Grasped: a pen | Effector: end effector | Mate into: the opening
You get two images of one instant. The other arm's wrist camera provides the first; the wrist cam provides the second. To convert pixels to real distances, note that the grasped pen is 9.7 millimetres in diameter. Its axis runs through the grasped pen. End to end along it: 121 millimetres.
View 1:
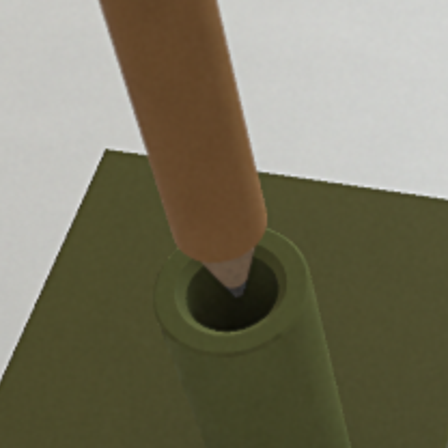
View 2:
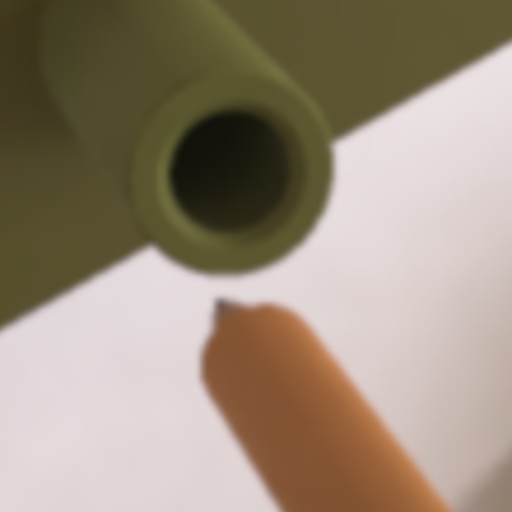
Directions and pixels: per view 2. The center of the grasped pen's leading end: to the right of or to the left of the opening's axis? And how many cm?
Left, 0.4 cm
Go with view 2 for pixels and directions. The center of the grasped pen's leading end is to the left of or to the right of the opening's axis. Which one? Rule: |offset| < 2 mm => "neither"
Left
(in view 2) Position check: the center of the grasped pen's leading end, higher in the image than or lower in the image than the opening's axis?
Lower
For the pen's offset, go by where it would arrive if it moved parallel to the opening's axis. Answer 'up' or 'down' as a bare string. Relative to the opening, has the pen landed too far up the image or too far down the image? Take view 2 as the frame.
down
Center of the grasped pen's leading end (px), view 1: [238, 292]
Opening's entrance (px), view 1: [230, 287]
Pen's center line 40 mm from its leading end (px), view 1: [168, 36]
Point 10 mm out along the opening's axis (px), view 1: [214, 236]
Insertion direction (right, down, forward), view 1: [0.23, 0.56, 0.79]
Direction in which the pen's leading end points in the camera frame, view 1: [0.21, 0.56, 0.80]
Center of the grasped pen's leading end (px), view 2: [219, 303]
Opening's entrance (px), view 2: [233, 176]
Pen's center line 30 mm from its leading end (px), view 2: [324, 455]
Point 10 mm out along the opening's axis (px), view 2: [263, 213]
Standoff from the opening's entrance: 1.0 cm
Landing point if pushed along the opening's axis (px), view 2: [191, 262]
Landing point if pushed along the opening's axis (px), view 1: [253, 343]
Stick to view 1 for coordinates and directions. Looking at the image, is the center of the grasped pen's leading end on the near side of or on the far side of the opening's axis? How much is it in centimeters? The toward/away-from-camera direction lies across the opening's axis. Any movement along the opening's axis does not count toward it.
Near side, 0.8 cm
